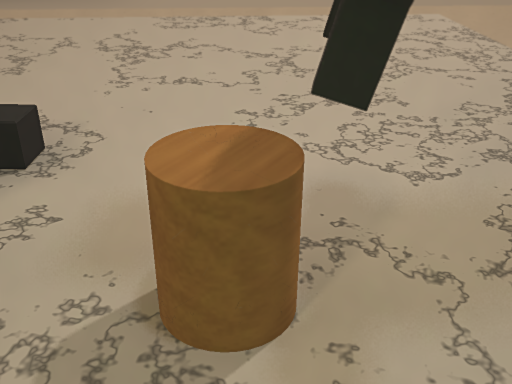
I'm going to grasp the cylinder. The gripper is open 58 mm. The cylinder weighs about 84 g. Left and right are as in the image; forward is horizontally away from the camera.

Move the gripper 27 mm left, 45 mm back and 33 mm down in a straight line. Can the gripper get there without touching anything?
No.
